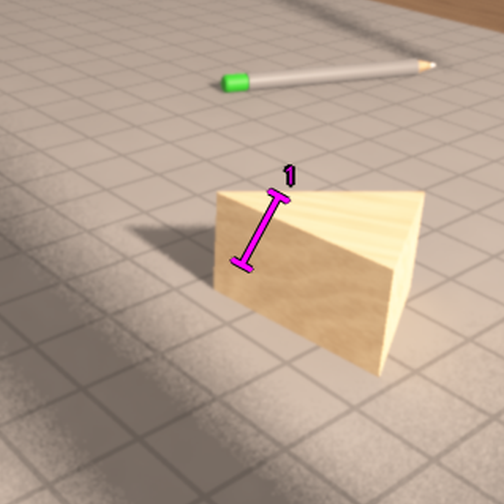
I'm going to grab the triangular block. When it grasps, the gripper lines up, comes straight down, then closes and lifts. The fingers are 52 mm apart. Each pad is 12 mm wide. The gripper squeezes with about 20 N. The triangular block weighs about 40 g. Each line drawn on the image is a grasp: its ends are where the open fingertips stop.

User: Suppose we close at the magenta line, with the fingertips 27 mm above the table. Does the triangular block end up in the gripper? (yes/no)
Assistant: yes
